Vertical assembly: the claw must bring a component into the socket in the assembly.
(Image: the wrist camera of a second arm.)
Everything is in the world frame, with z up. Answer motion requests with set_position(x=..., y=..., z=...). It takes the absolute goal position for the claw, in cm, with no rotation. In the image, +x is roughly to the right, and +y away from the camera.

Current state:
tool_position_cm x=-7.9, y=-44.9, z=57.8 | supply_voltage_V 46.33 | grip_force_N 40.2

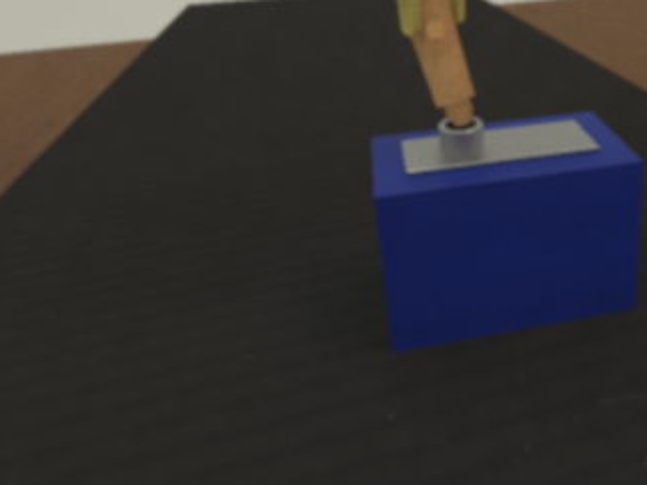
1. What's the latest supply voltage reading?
46.33 V
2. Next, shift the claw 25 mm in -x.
set_position(x=-10.4, y=-44.9, z=57.8)
